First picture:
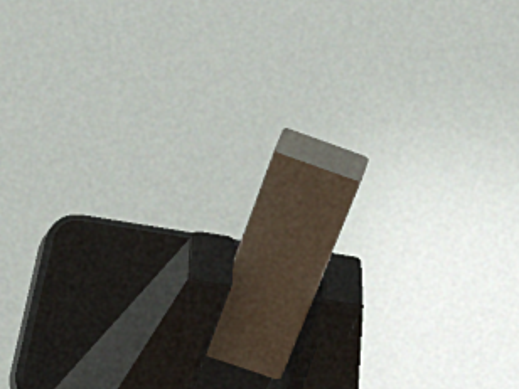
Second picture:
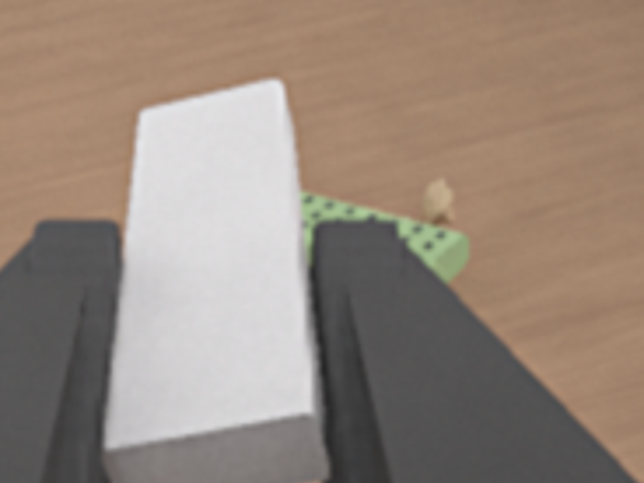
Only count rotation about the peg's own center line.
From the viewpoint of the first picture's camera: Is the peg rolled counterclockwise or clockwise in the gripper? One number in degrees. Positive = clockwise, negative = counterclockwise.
15
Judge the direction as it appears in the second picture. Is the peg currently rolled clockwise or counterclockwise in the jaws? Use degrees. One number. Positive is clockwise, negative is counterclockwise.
-15
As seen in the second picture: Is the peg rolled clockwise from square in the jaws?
No
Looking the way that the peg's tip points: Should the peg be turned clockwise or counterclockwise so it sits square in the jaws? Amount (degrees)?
Clockwise, 15°
